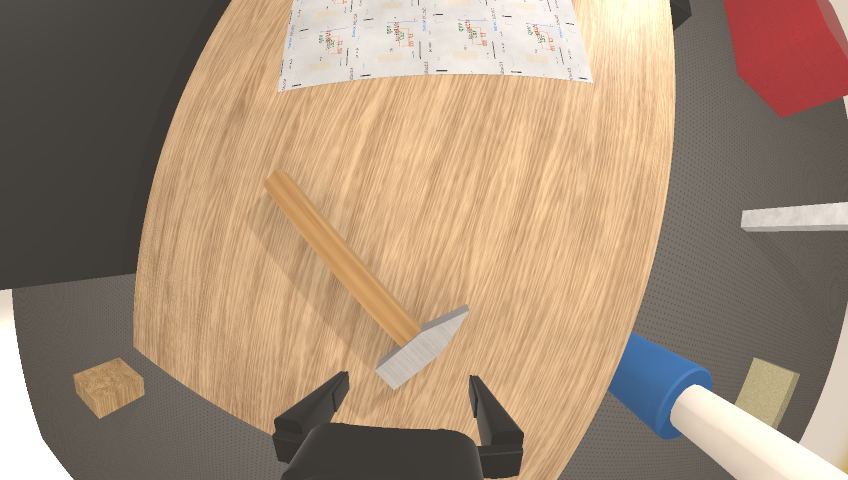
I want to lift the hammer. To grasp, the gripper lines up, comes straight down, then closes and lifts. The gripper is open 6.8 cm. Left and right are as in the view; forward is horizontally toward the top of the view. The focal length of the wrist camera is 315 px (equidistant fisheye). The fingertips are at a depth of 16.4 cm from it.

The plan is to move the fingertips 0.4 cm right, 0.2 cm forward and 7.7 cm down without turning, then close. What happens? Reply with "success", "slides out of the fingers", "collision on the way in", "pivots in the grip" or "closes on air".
success

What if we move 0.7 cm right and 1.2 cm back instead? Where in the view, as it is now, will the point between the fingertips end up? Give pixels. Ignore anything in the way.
[421, 402]

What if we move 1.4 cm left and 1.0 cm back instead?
[384, 397]

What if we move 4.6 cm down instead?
[413, 354]

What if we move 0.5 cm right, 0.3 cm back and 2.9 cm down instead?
[419, 368]

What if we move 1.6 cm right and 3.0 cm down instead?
[436, 364]

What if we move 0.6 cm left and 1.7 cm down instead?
[401, 371]

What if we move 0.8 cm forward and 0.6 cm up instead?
[407, 374]

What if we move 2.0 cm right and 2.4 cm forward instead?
[445, 345]
